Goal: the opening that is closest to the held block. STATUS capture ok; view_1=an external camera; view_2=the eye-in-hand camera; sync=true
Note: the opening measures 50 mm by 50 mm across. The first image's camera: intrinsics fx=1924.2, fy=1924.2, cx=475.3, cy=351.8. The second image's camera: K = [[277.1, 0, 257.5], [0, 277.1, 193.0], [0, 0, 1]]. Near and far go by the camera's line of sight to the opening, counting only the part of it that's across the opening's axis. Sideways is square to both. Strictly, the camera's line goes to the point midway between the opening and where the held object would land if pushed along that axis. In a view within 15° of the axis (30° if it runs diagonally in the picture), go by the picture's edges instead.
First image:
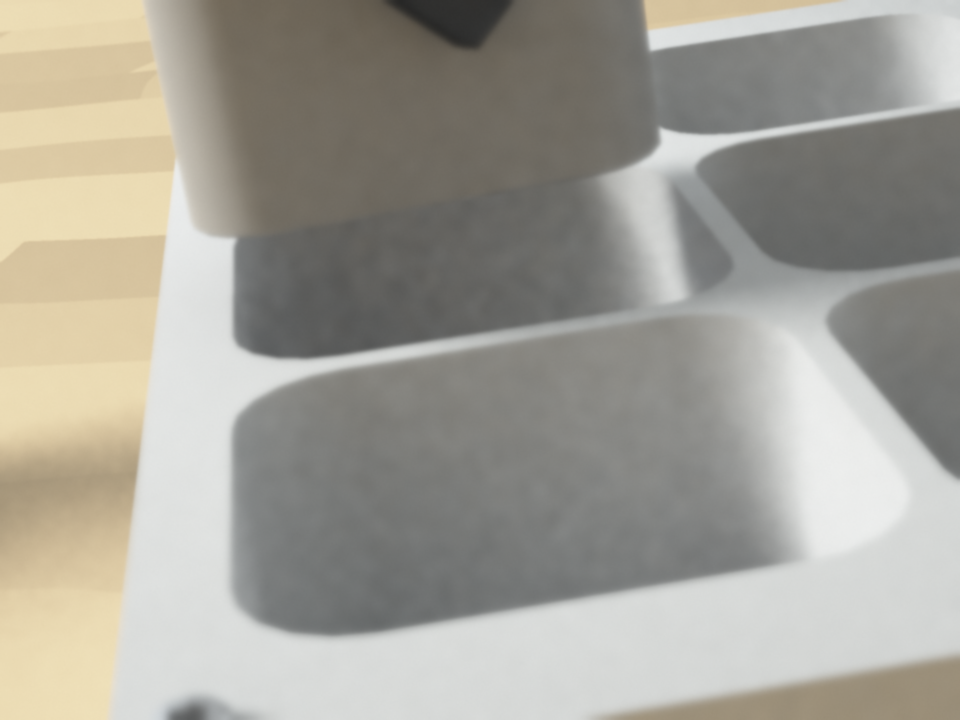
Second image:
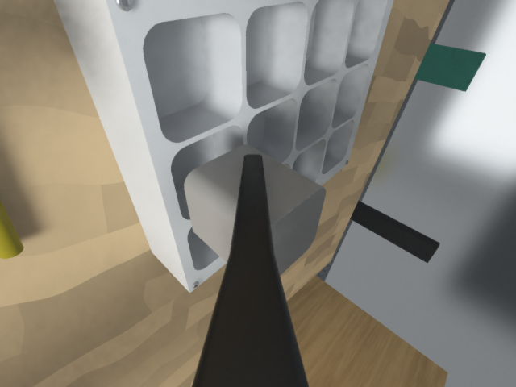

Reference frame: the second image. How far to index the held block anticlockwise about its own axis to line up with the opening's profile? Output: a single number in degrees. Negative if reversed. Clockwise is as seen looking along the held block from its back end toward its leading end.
+0.1
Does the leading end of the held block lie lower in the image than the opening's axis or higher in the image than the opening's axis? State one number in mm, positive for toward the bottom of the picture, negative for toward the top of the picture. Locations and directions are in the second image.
+4
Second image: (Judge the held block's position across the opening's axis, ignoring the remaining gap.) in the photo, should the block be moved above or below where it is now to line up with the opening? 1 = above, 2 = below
1
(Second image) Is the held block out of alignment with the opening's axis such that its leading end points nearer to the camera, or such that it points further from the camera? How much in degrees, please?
Further, 0.9°
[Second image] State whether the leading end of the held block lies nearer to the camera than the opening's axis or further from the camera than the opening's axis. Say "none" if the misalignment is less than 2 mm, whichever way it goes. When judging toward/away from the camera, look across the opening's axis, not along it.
none
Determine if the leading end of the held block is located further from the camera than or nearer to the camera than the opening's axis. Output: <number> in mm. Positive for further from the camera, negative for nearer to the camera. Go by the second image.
-1
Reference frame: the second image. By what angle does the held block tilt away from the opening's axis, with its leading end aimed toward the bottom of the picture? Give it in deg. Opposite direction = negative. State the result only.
-1.3
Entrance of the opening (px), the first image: (467, 251)
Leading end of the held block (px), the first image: (414, 143)
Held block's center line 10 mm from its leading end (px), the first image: (398, 48)
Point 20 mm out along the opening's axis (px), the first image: (442, 66)
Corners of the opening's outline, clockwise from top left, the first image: (233, 219), (651, 154), (757, 289), (231, 373)
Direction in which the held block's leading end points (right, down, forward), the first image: [0.15, 0.92, 0.37]
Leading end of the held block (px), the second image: (222, 190)
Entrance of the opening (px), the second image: (212, 174)
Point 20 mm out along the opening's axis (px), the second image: (236, 189)
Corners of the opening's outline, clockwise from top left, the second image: (167, 154), (242, 120), (244, 187), (184, 225)
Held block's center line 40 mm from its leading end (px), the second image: (276, 229)
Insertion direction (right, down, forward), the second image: [-0.73, -0.46, 0.51]
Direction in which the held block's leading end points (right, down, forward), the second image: [-0.71, -0.48, 0.52]
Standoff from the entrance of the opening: 13 mm
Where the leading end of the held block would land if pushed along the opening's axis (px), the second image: (207, 179)
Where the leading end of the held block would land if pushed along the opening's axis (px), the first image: (431, 262)
